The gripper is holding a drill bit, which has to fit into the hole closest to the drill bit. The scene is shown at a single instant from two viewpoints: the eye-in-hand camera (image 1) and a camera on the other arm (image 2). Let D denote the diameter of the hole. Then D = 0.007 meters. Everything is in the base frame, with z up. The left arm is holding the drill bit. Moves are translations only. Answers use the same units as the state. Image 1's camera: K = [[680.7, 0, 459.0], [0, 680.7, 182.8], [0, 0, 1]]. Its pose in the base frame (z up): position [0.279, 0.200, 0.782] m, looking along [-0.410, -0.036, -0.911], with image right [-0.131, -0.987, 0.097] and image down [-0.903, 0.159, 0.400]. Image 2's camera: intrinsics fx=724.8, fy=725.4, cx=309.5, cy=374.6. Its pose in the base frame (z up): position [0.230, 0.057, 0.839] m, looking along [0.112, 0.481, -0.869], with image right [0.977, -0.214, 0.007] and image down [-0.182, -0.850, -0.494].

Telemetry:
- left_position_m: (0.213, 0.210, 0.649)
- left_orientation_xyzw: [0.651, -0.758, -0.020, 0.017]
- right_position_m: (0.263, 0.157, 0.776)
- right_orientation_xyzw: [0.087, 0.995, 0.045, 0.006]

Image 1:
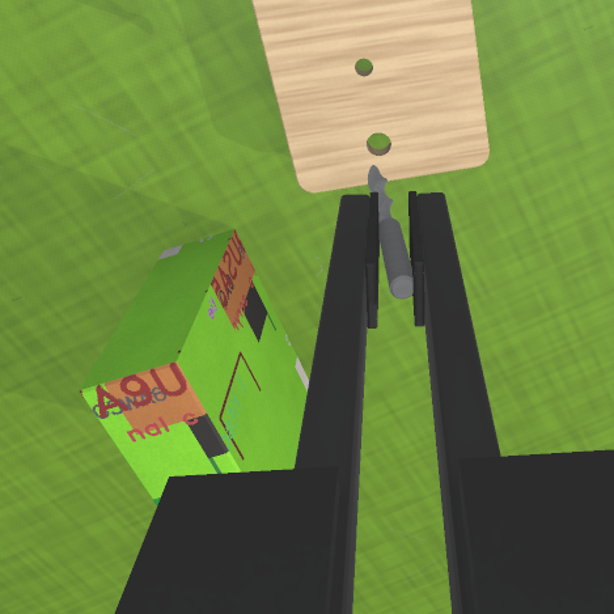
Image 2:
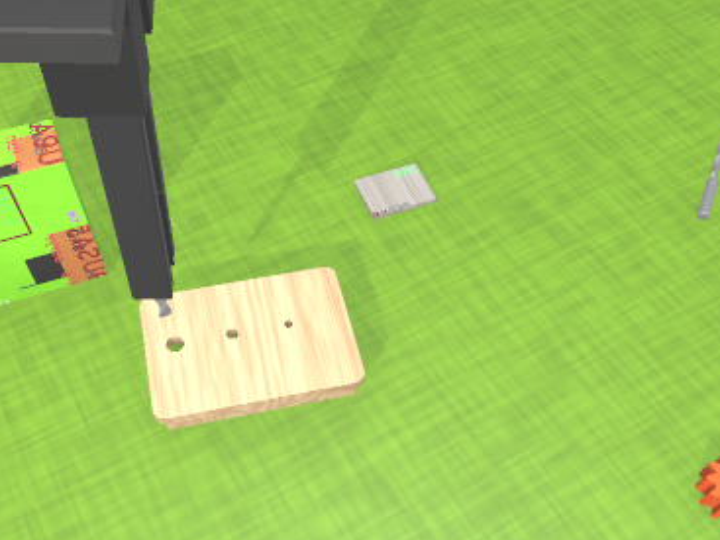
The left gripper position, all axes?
(0.213, 0.210, 0.649)

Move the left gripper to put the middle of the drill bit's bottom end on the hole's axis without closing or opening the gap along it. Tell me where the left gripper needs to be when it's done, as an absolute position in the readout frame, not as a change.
(0.213, 0.209, 0.649)

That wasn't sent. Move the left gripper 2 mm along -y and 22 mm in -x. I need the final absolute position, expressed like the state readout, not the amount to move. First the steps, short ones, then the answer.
Now at (0.213, 0.210, 0.649)
Move by (-0.022, -0.002, 0.000)
x: 0.213 - 0.022 = 0.191
y: 0.210 - 0.002 = 0.208
z: 0.649 + 0.000 = 0.649
Answer: (0.191, 0.208, 0.649)
